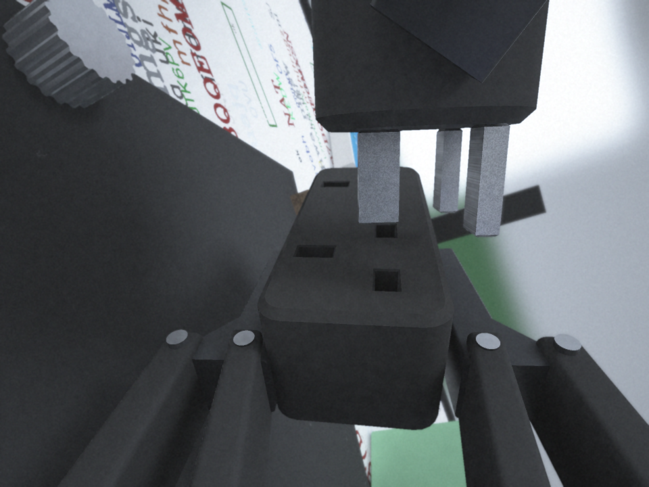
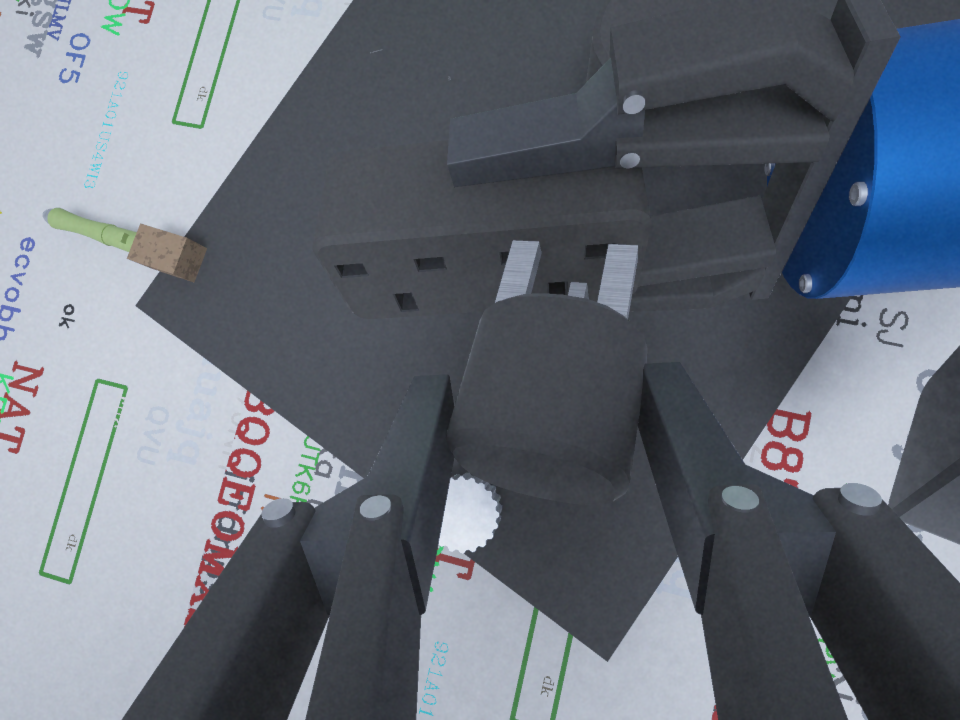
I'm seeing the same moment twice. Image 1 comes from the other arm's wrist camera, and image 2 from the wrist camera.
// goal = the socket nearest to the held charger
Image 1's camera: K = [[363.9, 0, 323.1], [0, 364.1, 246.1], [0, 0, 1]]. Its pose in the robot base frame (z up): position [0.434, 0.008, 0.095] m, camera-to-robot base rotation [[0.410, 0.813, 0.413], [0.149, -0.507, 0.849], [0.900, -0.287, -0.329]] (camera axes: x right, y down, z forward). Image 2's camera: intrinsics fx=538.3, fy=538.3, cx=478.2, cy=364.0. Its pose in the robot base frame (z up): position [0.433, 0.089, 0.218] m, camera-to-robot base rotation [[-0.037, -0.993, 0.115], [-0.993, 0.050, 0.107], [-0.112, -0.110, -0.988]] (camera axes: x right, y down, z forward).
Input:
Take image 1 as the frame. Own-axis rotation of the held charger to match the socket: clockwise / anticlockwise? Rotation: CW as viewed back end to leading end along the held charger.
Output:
clockwise

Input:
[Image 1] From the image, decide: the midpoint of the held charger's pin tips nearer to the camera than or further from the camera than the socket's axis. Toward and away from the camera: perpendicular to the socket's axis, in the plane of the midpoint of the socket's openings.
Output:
nearer

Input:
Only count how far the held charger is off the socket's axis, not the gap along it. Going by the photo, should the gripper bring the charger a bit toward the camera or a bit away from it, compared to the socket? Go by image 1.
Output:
A bit away from the camera, 4 mm.

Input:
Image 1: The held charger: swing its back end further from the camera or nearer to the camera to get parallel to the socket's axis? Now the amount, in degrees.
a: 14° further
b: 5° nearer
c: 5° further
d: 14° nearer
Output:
d

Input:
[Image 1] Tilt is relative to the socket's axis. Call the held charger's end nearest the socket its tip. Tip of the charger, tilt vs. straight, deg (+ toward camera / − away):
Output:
14°

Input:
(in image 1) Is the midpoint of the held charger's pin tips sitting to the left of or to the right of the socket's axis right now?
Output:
right

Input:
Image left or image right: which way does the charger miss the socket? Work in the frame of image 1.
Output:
Image right

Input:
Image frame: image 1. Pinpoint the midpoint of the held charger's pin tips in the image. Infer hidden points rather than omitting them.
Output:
[413, 221]

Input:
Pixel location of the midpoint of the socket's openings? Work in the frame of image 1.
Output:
[345, 251]

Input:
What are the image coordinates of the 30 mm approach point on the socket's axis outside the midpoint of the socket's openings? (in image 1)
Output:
[340, 121]

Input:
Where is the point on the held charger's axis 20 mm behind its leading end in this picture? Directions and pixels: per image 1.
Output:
[417, 120]

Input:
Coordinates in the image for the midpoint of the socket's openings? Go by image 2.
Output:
[557, 276]

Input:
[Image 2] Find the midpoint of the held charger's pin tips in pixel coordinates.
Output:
[578, 272]

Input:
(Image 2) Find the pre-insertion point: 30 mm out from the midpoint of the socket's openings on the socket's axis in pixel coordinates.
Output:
[565, 373]

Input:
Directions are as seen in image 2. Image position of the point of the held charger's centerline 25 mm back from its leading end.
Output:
[558, 362]

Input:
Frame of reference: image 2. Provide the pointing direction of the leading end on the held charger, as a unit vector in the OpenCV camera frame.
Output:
[0.25, -0.88, 0.41]

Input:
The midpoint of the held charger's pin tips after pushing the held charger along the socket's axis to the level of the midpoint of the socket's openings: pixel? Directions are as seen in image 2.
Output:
[574, 239]

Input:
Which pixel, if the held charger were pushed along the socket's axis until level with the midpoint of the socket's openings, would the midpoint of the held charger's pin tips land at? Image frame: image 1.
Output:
[410, 262]

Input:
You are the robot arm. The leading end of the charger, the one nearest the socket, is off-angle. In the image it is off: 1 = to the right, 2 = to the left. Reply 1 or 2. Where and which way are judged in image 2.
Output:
1
